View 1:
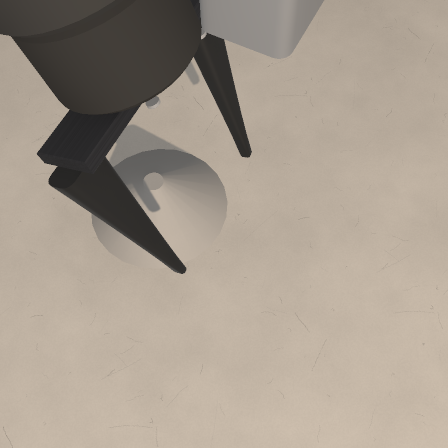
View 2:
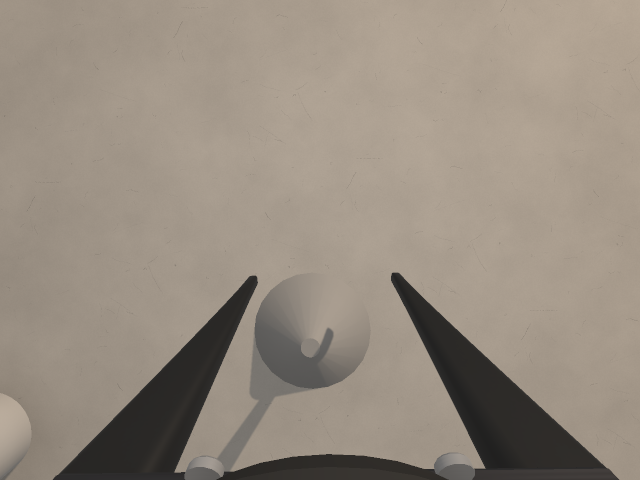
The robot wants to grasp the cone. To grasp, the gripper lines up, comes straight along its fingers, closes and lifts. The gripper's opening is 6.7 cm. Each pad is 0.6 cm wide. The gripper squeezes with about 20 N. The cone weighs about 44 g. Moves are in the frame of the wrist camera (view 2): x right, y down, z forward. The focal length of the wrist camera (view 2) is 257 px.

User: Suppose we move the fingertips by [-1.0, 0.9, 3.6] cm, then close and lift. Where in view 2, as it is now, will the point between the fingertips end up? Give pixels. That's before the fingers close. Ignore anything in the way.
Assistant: [308, 283]

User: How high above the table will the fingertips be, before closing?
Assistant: 0.7 cm

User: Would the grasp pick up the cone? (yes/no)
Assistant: no

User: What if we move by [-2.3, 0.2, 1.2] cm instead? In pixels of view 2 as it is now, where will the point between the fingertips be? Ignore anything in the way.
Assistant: [281, 279]
